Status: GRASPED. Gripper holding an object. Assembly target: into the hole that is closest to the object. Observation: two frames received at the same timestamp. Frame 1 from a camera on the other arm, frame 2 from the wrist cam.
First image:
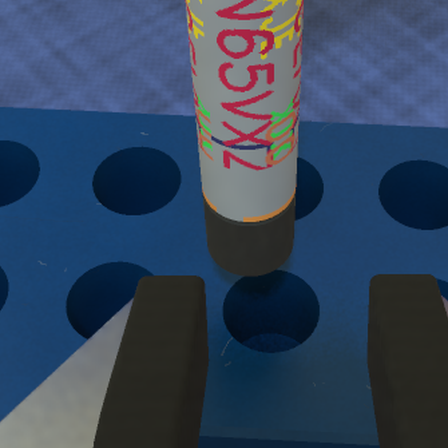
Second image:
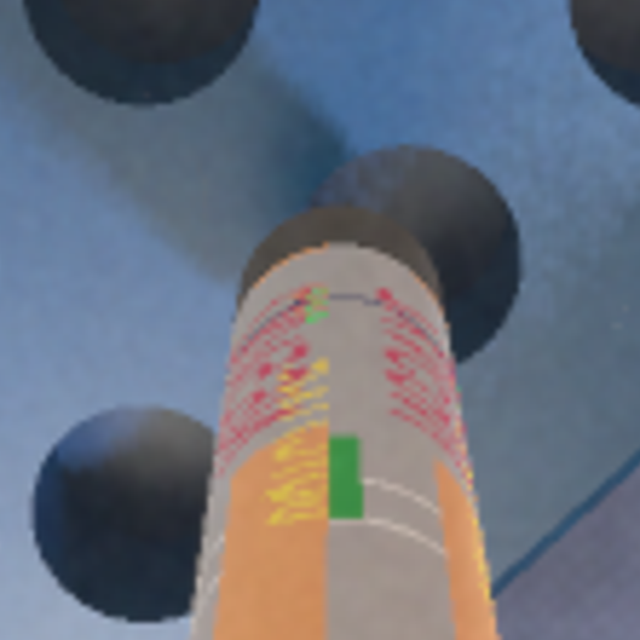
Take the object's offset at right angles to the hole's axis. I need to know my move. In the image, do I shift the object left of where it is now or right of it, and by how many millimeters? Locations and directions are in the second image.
Right of it, 4.8 mm

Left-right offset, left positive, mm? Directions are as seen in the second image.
4.8 mm
